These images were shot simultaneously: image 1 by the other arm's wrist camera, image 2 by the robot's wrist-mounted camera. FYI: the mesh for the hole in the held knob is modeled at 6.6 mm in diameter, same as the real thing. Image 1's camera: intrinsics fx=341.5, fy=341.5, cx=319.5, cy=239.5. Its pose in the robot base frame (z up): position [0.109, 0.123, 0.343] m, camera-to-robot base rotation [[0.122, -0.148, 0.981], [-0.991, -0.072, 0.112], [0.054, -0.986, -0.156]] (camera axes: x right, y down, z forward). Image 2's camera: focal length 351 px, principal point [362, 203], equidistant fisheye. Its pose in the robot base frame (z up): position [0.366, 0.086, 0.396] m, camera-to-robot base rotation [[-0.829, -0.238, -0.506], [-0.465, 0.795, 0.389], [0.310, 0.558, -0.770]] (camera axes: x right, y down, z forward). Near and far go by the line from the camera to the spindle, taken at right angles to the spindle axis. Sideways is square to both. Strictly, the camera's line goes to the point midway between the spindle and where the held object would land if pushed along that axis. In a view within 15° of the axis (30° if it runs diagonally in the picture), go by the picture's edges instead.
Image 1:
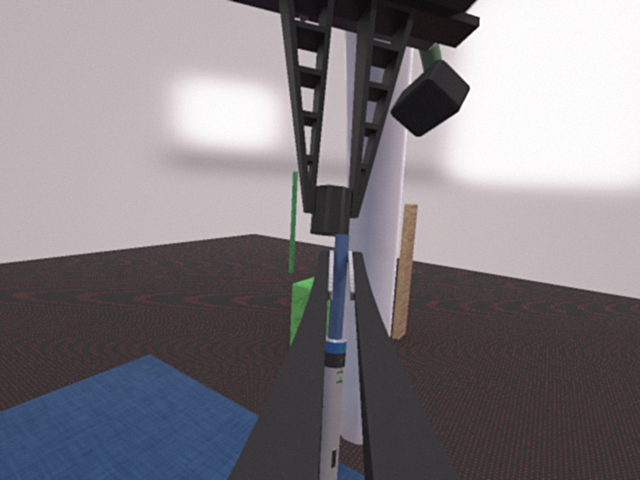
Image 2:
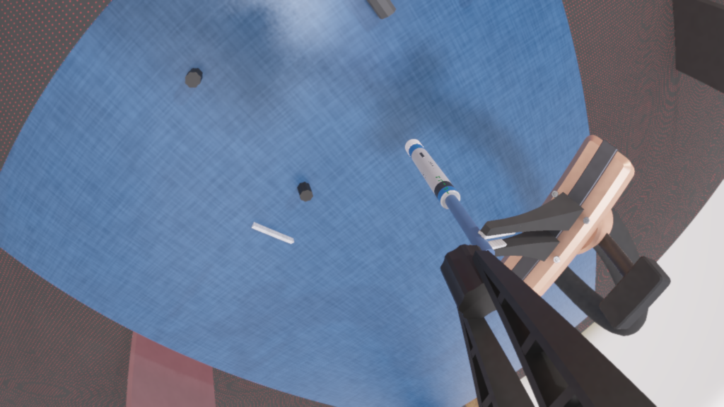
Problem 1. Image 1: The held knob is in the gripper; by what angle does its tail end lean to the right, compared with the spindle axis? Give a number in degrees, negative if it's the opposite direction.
0

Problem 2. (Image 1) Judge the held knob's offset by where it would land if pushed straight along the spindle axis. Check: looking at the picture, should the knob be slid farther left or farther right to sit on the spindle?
Farther right

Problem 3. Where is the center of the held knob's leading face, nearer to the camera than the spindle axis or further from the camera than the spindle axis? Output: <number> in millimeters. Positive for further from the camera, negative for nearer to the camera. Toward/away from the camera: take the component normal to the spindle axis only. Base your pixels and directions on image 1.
9.1

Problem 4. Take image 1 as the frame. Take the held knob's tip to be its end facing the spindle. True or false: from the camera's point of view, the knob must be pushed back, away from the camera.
False
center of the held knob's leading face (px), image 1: [329, 235]
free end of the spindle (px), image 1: [342, 234]
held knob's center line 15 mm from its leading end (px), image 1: [331, 202]
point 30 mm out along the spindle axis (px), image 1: [347, 166]
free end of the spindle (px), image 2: [487, 255]
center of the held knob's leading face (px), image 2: [462, 262]
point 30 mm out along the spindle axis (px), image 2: [522, 310]
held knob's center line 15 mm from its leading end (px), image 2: [476, 288]
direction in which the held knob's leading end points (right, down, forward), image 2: [-0.13, -0.49, 0.86]
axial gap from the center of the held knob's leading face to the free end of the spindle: 0.1 mm
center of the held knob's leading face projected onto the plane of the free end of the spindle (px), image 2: [462, 261]
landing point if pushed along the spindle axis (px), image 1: [329, 235]

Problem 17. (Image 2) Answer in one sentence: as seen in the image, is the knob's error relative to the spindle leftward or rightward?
Its error is leftward.

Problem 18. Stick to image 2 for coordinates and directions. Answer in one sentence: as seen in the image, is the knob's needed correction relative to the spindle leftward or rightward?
Its needed correction is rightward.
